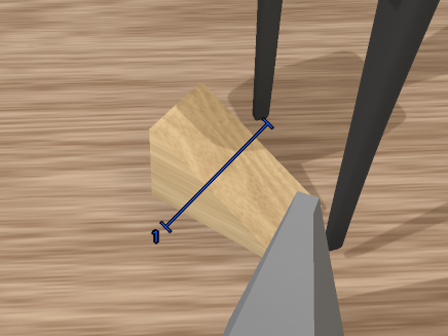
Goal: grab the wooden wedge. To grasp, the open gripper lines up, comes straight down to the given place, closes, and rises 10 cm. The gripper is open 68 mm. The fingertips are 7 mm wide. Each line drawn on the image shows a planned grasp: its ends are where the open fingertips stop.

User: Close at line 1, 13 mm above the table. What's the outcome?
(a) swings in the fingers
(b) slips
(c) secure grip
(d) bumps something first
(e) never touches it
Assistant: c
